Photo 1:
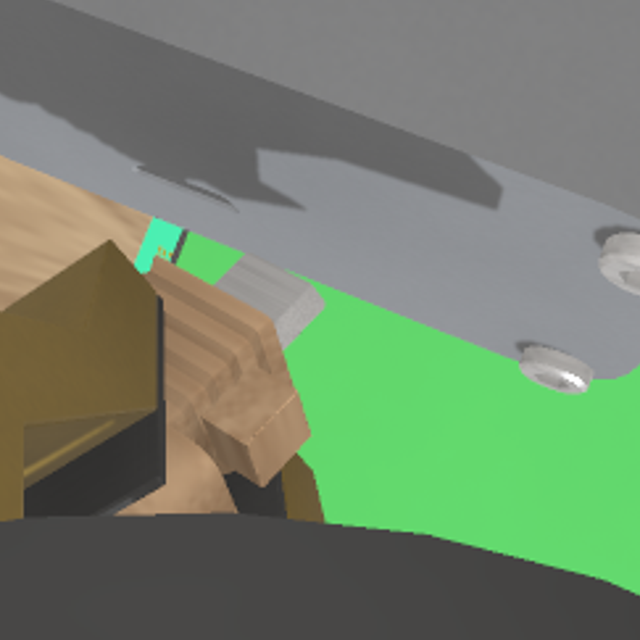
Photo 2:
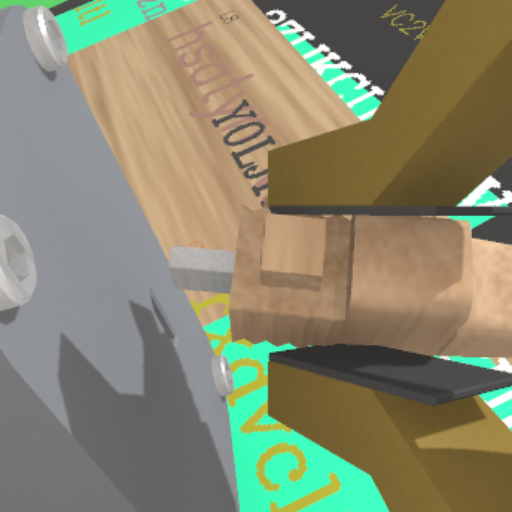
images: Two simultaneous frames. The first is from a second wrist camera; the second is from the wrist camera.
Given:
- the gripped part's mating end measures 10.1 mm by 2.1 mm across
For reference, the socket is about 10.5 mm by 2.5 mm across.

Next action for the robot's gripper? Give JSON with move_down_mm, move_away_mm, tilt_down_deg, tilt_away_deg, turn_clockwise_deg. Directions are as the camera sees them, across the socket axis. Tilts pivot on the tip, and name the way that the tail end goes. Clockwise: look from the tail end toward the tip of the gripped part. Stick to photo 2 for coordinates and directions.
{"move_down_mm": 5.7, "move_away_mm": 11.5, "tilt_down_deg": -21, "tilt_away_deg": -4, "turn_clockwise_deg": 23}
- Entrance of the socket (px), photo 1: (184, 186)
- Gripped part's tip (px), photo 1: (282, 274)
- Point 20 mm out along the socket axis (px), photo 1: (94, 379)
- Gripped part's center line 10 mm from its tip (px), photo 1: (206, 351)
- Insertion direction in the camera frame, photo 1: [0.41, -0.90, 0.16]
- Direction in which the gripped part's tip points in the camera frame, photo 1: [0.68, -0.67, 0.30]
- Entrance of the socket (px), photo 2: (164, 320)
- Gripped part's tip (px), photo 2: (173, 269)
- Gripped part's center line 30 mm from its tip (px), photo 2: (434, 295)
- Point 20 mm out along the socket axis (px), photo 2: (311, 279)
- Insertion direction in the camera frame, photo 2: [-0.96, 0.28, 0.07]
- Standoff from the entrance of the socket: 5 mm
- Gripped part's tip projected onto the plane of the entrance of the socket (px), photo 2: (129, 282)
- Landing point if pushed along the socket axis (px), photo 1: (306, 220)
